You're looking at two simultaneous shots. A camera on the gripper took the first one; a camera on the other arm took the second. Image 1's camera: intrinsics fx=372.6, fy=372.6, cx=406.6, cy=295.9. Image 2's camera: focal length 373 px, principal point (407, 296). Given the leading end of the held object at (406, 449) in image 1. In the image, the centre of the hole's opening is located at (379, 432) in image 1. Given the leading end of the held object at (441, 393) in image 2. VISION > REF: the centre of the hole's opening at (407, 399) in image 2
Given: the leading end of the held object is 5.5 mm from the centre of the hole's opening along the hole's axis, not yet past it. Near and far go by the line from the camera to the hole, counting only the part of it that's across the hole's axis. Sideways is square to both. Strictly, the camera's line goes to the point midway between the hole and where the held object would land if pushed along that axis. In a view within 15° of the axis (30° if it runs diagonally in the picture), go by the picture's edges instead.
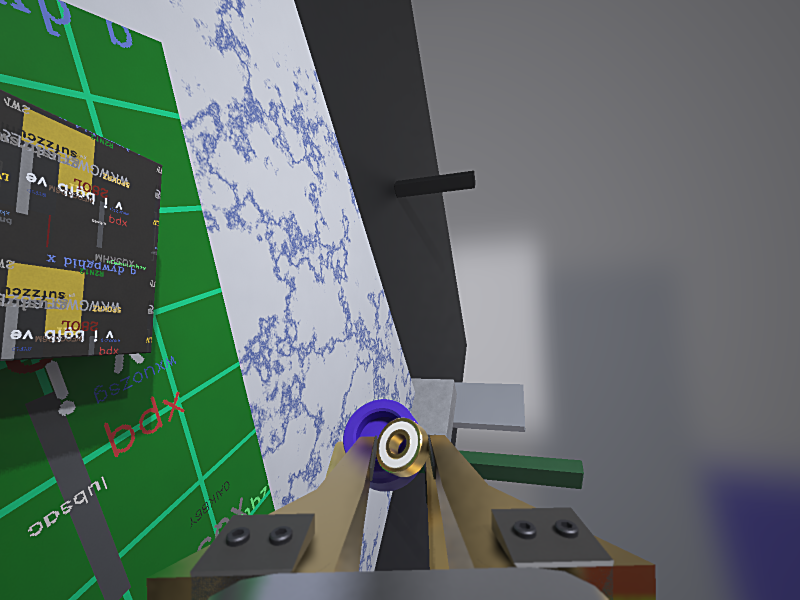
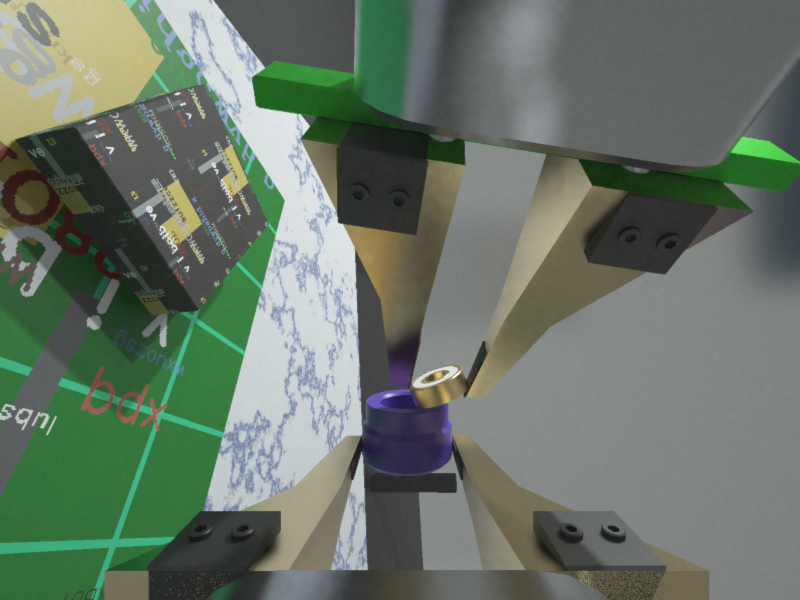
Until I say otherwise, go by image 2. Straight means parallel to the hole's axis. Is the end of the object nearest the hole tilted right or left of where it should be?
right
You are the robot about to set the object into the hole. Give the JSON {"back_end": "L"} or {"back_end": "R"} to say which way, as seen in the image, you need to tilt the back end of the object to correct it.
{"back_end": "R"}
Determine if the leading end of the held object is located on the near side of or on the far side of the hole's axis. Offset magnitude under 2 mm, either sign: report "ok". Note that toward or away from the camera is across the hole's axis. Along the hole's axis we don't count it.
near side
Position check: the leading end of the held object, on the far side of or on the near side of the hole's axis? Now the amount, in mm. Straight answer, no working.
9.9 mm to the near side
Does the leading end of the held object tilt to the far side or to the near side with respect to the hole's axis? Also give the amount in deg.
3.9° to the far side
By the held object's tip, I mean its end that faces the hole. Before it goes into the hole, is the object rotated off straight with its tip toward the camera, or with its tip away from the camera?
It's rotated with its tip away from the camera.
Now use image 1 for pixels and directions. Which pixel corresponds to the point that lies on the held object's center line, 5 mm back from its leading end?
(400, 445)
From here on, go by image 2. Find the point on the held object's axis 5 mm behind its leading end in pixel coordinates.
(437, 382)
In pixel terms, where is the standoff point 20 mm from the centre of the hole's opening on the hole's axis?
(407, 352)
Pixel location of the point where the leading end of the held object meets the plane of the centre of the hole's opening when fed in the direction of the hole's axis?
(441, 407)
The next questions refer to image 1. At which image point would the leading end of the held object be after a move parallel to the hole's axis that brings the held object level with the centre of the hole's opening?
(408, 453)
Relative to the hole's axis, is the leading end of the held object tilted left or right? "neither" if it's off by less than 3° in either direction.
right
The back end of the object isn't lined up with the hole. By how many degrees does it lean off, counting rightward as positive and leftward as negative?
-20.2°
